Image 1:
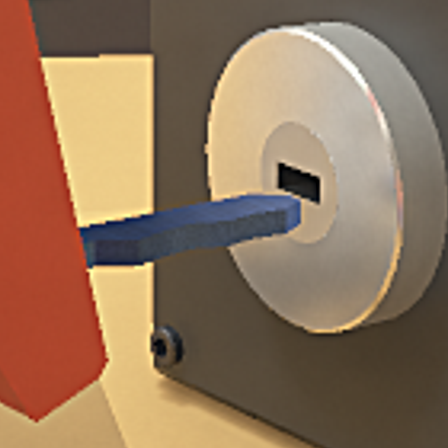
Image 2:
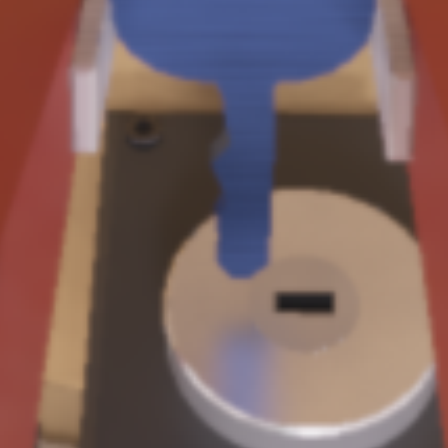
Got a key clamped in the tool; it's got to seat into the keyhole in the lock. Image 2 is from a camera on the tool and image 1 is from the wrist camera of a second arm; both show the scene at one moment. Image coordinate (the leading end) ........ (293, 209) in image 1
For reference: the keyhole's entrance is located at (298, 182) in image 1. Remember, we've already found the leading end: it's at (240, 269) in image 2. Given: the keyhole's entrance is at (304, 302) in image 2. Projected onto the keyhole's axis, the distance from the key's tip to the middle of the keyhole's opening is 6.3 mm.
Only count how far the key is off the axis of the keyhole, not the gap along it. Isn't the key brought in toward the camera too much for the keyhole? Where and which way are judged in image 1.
Yes
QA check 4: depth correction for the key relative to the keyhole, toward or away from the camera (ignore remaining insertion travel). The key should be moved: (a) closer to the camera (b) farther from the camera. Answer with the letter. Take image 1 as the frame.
b
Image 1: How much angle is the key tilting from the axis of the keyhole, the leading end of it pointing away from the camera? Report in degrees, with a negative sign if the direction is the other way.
-0.8
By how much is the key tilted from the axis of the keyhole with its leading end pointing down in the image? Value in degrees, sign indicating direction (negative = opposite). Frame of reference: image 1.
-0.5
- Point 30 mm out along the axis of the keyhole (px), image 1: (43, 228)
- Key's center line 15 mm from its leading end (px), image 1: (166, 235)
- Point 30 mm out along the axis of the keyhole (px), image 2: (310, 136)
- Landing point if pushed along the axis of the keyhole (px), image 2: (240, 301)
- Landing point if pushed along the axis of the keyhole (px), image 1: (343, 200)
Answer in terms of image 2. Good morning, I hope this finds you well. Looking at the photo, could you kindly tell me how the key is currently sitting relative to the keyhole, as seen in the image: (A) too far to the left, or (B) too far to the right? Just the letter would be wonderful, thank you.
A
